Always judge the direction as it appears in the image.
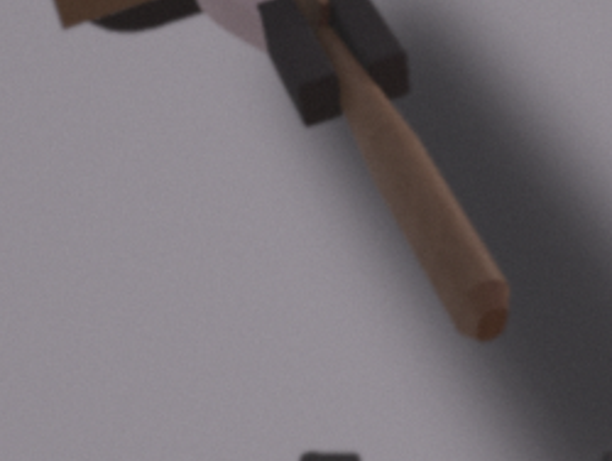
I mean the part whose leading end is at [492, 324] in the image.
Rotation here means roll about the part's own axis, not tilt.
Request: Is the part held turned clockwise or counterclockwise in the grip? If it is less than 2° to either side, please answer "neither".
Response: Clockwise
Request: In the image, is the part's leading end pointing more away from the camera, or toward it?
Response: Toward
